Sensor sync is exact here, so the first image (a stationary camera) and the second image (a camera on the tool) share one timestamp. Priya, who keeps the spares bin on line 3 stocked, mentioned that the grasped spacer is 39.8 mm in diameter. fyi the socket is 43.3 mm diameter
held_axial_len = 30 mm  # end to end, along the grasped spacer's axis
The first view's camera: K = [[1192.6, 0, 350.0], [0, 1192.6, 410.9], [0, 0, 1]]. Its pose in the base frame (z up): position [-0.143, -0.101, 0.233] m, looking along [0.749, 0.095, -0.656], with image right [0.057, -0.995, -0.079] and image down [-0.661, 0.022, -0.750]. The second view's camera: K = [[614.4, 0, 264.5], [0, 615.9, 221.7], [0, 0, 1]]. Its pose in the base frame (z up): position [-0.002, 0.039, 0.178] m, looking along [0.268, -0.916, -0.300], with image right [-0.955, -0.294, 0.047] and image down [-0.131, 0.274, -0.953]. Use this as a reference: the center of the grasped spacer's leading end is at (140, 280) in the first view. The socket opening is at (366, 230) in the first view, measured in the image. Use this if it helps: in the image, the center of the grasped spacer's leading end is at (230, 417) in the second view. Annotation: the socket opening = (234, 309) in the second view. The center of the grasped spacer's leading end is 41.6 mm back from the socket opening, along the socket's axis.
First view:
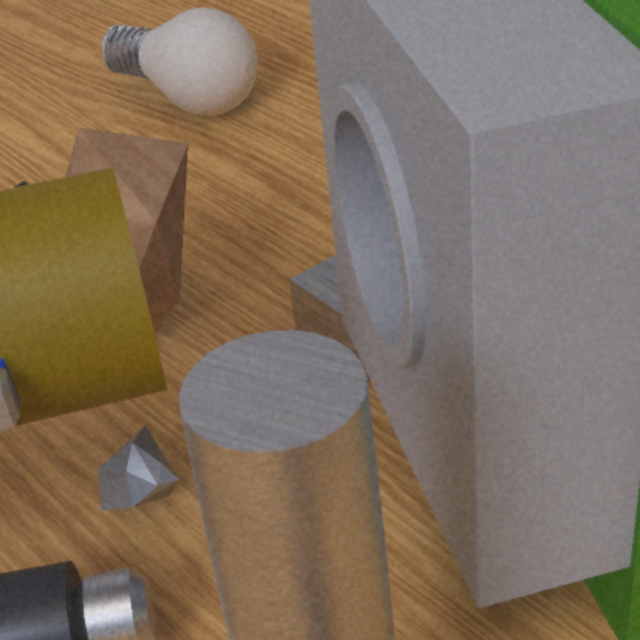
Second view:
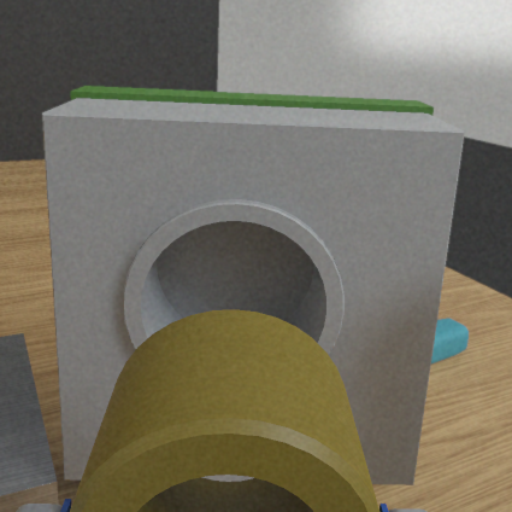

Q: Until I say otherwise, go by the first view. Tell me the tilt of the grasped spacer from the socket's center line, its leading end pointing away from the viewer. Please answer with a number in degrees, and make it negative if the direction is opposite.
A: 0
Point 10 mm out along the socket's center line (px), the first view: (313, 242)
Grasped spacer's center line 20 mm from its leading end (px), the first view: (26, 305)
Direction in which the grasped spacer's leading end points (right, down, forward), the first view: [0.96, -0.24, 0.15]
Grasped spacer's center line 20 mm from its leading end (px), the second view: (227, 505)
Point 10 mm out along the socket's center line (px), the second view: (233, 329)
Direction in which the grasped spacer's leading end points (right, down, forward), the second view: [-0.03, -0.30, 0.95]
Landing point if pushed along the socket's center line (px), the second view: (234, 309)
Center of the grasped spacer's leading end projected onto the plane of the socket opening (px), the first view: (366, 229)
